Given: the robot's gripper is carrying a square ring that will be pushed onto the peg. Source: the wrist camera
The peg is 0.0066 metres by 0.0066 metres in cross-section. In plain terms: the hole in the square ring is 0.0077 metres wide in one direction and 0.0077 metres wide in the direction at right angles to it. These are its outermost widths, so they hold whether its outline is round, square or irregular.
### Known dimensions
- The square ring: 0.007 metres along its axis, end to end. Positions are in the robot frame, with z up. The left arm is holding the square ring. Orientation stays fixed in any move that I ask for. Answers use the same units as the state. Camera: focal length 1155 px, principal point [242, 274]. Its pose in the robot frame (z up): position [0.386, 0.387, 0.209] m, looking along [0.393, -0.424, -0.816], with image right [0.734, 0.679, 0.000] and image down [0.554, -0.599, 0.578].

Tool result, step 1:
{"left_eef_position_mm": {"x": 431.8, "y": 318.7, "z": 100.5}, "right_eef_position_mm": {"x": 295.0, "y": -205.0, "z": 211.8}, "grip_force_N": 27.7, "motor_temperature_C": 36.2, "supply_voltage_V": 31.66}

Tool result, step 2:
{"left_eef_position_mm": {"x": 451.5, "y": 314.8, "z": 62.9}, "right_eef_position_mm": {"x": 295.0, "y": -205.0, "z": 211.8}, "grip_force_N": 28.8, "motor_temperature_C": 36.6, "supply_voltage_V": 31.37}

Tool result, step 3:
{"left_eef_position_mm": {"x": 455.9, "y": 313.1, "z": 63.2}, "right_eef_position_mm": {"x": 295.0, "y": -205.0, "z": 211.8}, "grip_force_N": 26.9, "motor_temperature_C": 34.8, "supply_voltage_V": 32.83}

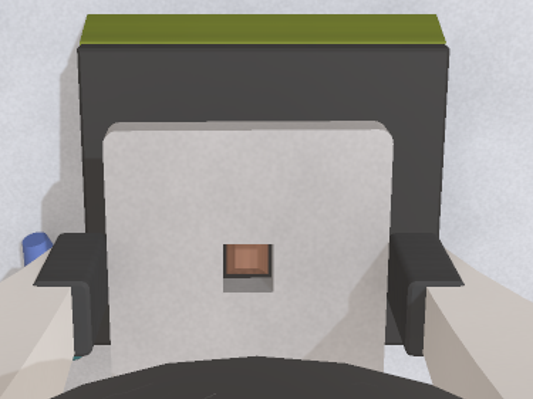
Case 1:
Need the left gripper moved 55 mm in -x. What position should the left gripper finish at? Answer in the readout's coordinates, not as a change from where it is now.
{"x": 400.9, "y": 313.1, "z": 63.2}
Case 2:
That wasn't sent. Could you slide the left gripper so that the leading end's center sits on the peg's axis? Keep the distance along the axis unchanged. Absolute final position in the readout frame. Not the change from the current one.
{"x": 456.5, "y": 312.5, "z": 63.4}
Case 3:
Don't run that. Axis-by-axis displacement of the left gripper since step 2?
{"x": 4.4, "y": -1.7, "z": 0.3}
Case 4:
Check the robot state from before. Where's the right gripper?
{"x": 295.0, "y": -205.0, "z": 211.8}
